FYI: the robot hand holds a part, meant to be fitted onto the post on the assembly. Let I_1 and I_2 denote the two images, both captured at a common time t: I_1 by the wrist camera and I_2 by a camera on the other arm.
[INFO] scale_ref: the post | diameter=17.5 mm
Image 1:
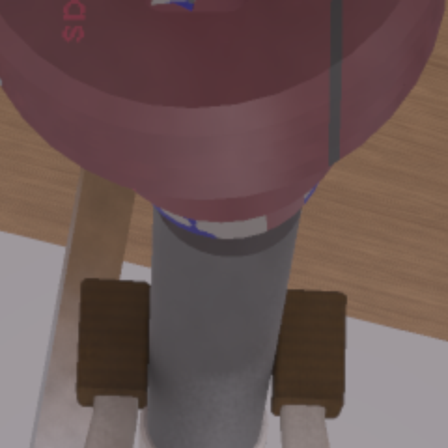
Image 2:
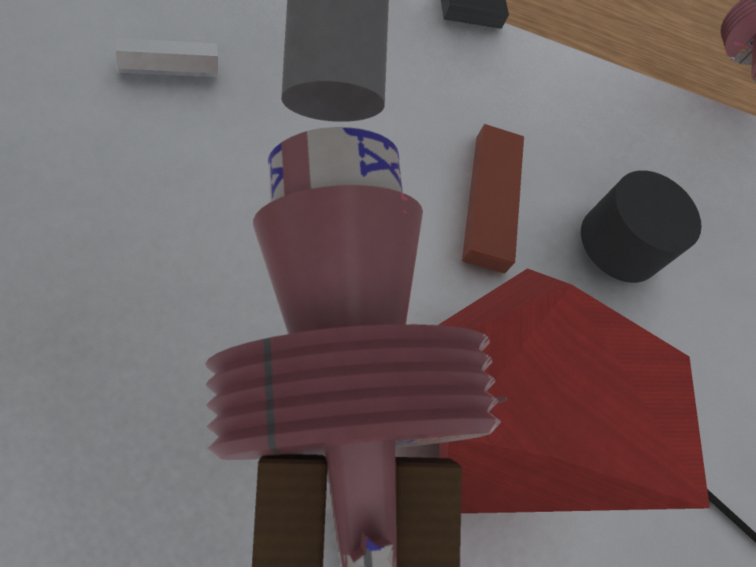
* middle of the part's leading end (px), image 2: [333, 159]

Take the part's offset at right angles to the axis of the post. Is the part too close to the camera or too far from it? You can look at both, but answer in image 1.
Too close

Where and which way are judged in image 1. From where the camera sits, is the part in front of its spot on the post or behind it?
in front
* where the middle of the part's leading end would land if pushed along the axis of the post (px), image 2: [336, 100]
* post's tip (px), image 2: [333, 102]
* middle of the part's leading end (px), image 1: [229, 146]
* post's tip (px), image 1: [228, 191]
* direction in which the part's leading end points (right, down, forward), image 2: [-0.09, -0.96, 0.28]
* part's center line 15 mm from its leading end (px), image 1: [221, 77]
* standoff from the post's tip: 10.2 mm
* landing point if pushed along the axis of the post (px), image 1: [224, 200]
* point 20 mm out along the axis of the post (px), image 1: [240, 78]
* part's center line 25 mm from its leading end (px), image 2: [345, 304]

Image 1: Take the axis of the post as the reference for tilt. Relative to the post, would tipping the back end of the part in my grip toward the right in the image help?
Yes

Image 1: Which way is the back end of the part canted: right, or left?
It's canted left.

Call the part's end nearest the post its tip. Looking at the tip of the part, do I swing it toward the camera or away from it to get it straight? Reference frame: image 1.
Toward

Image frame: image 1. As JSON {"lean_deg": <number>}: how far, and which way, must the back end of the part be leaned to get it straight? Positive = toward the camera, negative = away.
{"lean_deg": -11}

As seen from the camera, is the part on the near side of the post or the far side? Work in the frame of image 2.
near

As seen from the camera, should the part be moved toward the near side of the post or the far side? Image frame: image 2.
far
